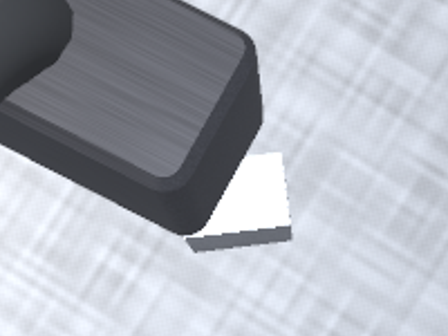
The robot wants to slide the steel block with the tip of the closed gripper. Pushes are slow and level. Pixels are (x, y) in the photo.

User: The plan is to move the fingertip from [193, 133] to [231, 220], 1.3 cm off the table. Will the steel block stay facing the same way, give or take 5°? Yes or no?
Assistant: No
